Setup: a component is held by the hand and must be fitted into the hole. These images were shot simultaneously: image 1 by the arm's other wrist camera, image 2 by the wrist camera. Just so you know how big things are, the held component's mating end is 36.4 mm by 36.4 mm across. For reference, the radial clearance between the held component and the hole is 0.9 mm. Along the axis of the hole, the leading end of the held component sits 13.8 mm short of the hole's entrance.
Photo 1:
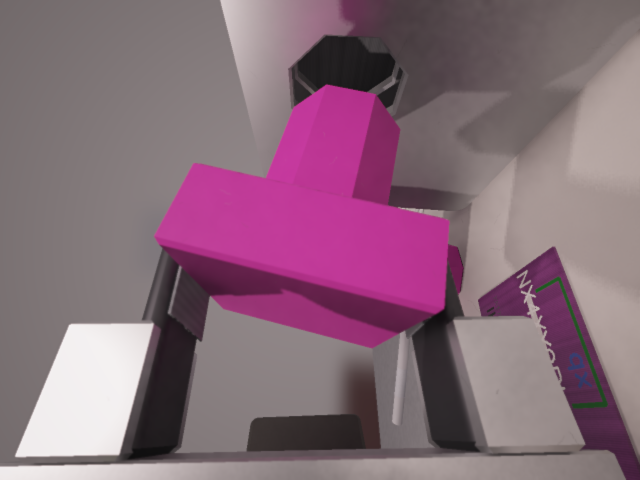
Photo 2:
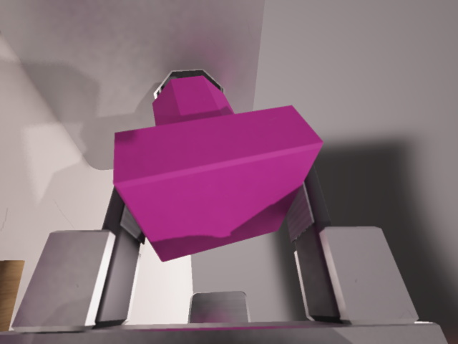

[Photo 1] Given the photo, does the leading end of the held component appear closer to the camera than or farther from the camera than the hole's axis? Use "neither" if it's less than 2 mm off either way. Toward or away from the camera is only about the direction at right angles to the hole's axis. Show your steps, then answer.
Photo 1: tip at (344, 132), hole at (345, 93)
Photo 2: tip at (190, 110), hole at (191, 104)
Let g be the gap along the axis, d the offset away from photo 1's camera, and s the offset to the right in photo 1
s ≈ 0.2 mm
In photo 1 it looks 12.7 mm out along the axis: 0.65 g + 0.76 d = 12.7
In photo 2 it looks 2.6 mm out along the axis: 0.49 g - 0.86 d + 0.13 s = 2.6
Solving: g = 13.8 mm, d = 4.9 mm
Answer: Farther

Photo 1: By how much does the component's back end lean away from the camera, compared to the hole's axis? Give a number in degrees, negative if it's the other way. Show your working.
If it were straight, the component would be seen about 47° from end-on
It's seen about 44° from end-on
Its back end leans 47 - 44 = 3° closer to the camera, so its tip points farther from the camera
Answer: -3

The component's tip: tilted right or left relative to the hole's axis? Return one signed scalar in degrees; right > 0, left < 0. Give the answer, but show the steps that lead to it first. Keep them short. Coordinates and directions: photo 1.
Tip at (344, 132)
50 mm back along its center line: (309, 257)
If it were straight, that would be at (337, 265)
The difference has a component of 28.3 px left
At about 3.43 px/mm, that's 28.3 / 3.43 = 8.3 mm
Its back end leans asin(8.3 / 50) = 10° that way, so its tip points right
Answer: 10

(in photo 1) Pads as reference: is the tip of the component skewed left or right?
Right
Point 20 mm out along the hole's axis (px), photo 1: (343, 136)
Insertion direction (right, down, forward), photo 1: [0.08, -0.92, 0.37]
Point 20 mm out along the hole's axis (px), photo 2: (192, 124)
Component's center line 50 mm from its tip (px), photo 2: (214, 182)
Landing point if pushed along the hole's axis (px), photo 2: (189, 97)
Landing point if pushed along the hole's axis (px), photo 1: (345, 104)

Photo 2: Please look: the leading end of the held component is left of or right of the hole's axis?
Left

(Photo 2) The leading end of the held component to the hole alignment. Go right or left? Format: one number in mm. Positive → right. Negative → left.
1.0
